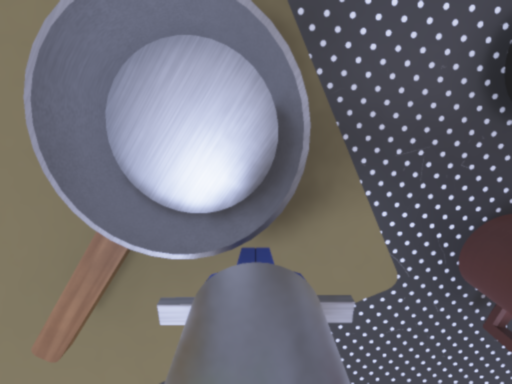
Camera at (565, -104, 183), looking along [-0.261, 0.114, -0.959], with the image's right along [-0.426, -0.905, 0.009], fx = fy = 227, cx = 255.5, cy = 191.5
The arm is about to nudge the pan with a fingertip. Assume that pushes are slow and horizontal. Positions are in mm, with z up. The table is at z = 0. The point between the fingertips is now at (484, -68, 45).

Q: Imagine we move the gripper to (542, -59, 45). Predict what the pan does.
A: It slides along with almost no turn.
